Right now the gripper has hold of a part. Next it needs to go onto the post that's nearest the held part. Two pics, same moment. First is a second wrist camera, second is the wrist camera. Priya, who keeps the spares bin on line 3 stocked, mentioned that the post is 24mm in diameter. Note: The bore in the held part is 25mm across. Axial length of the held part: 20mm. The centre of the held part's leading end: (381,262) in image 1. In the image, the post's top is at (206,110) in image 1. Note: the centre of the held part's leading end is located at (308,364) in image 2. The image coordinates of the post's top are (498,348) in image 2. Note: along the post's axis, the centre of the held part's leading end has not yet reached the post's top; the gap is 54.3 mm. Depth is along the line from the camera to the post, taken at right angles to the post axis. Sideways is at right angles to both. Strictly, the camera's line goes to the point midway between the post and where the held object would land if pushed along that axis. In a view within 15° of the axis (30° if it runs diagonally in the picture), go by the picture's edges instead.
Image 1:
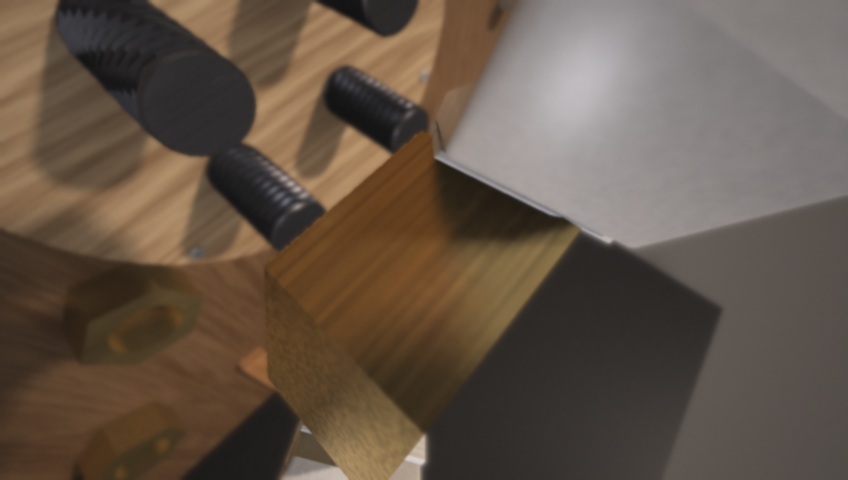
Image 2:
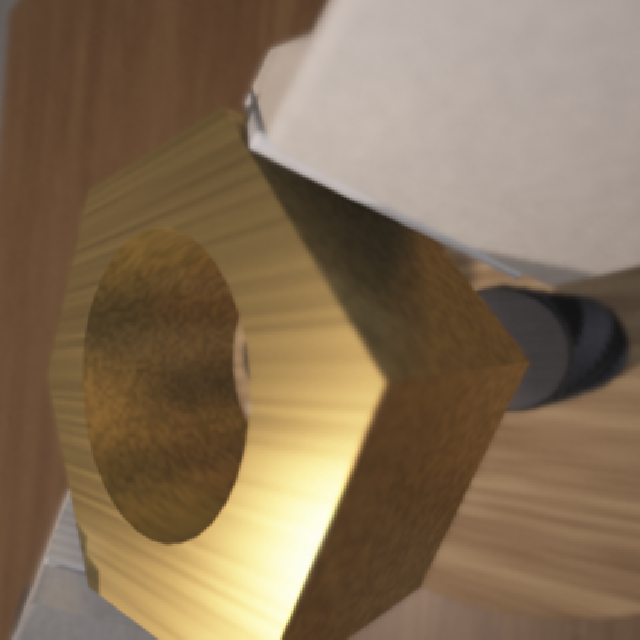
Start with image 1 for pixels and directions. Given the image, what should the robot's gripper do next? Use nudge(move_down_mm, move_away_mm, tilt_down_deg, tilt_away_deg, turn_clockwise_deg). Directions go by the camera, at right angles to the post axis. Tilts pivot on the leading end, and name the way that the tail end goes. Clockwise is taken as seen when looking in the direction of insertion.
nudge(-0.3, 0.2, 0, 0, 0)
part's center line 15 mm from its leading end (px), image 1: (455,325)
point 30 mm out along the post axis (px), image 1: (290,182)
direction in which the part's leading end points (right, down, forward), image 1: [-0.75, -0.57, 0.34]
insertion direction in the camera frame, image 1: [-0.74, -0.58, 0.34]
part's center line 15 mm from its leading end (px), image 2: (199,373)
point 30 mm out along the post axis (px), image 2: (416,354)
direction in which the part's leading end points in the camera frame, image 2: [0.75, 0.07, 0.66]
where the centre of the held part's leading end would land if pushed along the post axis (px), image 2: (500,348)
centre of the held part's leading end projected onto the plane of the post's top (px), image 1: (204,110)
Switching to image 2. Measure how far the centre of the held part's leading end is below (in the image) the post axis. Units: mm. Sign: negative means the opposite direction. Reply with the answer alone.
+0.1
